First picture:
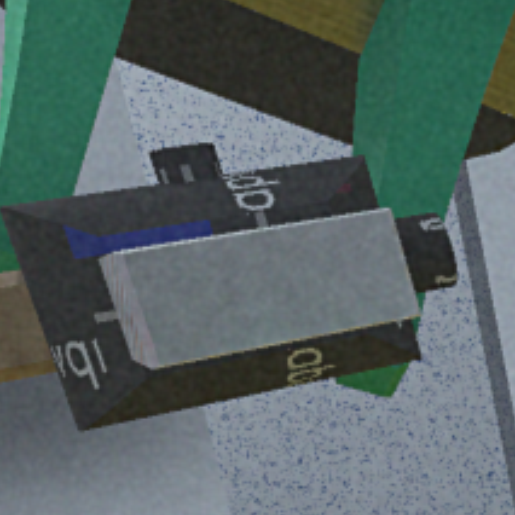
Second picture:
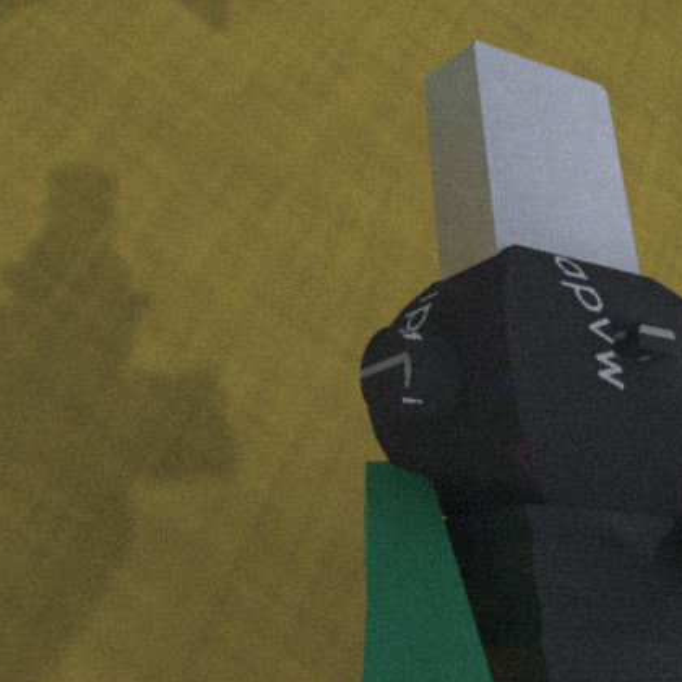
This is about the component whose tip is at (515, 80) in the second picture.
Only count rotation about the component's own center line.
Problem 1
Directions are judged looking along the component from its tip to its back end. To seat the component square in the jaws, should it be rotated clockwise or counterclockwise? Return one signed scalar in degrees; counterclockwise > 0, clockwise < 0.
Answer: -31
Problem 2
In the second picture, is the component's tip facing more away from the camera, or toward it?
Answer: away
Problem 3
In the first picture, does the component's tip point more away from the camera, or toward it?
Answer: toward
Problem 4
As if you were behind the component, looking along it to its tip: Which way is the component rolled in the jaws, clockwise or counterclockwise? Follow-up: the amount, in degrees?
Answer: 31° clockwise
